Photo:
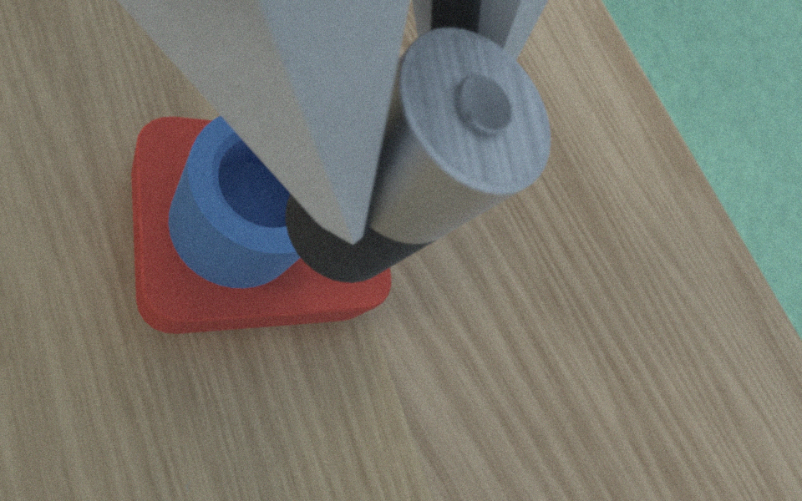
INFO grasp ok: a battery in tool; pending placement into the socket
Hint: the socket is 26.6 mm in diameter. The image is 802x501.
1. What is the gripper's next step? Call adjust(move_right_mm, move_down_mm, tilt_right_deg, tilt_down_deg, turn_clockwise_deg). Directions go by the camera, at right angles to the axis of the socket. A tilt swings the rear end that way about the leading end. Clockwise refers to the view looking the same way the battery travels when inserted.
adjust(-8.8, -22.7, 0, 0, 0)
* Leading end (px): (343, 224)
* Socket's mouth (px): (271, 178)
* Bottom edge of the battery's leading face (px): (341, 282)
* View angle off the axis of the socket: 29.2°
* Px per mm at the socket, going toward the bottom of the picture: 3.4
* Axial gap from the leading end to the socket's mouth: 31.0 mm
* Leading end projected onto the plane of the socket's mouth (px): (297, 264)
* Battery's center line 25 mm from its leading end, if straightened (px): (398, 177)
